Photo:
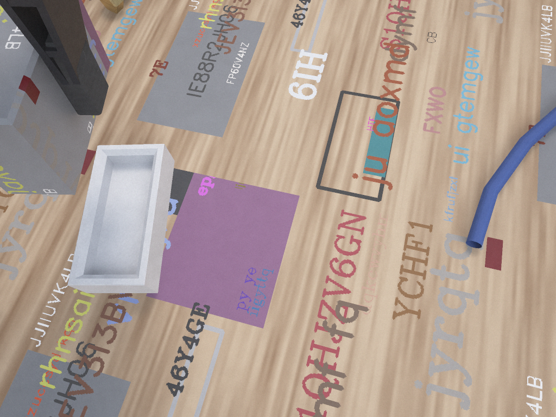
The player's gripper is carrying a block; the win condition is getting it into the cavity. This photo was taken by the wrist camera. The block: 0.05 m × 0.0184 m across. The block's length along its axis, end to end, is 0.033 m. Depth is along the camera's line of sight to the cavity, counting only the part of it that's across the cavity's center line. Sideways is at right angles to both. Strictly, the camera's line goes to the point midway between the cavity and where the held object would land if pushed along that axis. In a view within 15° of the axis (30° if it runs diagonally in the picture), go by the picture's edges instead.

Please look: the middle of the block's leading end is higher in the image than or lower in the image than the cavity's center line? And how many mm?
higher, 7.9 mm
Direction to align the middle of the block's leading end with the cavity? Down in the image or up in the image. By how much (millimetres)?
down, 7.9 mm
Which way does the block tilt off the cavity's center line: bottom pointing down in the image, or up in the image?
down
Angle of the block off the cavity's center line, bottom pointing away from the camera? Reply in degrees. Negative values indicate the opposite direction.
1
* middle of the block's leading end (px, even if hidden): (65, 124)
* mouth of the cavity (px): (118, 209)
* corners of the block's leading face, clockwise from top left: (58, 66), (107, 67), (73, 193), (14, 192)
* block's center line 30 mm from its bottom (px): (9, 45)
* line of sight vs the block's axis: 45°
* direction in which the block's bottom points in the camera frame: [-0.02, 0.45, 0.89]
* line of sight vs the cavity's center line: 34°
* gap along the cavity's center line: 46.3 mm
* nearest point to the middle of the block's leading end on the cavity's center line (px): (52, 149)
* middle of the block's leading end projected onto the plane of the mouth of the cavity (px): (126, 189)
